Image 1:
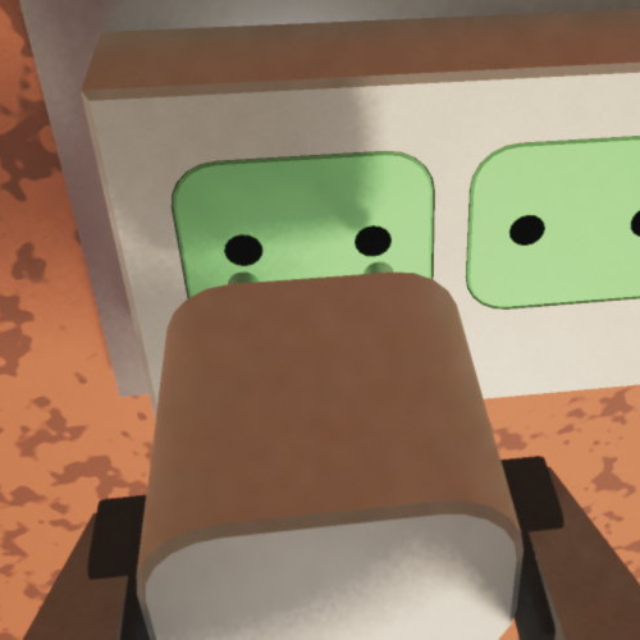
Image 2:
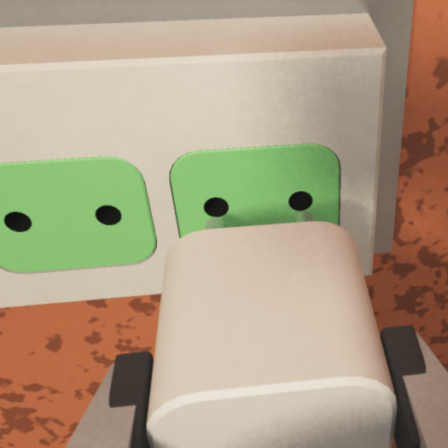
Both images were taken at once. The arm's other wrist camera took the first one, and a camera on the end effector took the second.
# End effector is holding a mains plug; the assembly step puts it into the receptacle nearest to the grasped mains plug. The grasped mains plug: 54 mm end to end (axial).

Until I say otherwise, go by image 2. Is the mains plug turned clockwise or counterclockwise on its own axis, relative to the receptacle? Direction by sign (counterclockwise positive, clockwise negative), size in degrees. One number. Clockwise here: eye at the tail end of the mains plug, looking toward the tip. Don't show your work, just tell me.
0
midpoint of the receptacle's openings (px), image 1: (308, 245)
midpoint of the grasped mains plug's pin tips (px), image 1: (311, 277)
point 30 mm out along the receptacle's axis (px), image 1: (319, 383)
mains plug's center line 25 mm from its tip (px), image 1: (321, 397)
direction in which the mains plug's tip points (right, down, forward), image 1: [-0.14, -0.59, 0.79]
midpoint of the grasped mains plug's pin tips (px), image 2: (259, 221)
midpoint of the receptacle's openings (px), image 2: (258, 204)
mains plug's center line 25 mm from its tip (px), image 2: (266, 303)
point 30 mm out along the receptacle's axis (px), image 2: (265, 297)
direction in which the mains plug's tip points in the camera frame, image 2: [-0.14, -0.60, 0.79]
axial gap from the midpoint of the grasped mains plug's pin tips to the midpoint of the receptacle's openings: 7.1 mm
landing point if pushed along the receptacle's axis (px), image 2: (258, 202)
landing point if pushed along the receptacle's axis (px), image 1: (309, 249)
